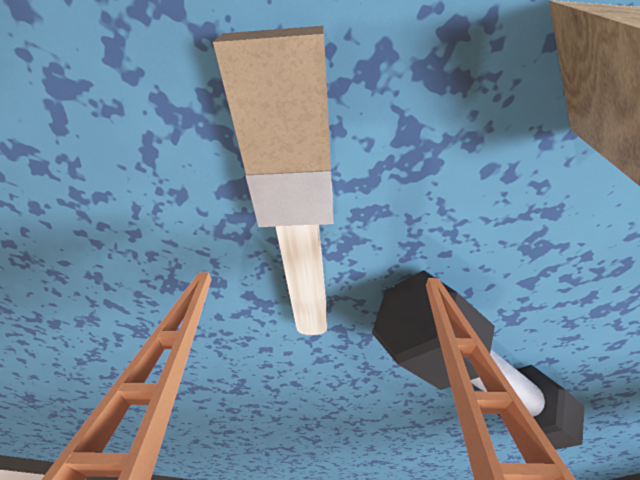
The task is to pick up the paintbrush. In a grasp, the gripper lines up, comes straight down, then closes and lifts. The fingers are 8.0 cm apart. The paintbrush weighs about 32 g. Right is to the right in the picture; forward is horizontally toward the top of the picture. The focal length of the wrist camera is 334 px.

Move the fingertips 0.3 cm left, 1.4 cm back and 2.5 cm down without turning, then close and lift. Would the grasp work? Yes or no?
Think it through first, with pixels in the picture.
Open fingertips: (225, 254) and (402, 259)
Their height above the table: 1.8 cm
Way in: clear.
Between the pads: nothing. They close 0.6 cm short of it.
Answer: No

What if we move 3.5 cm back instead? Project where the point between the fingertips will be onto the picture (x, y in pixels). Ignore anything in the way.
(318, 331)

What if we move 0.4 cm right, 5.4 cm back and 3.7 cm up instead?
(327, 439)

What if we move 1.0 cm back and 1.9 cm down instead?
(319, 259)

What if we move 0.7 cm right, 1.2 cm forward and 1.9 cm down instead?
(336, 220)
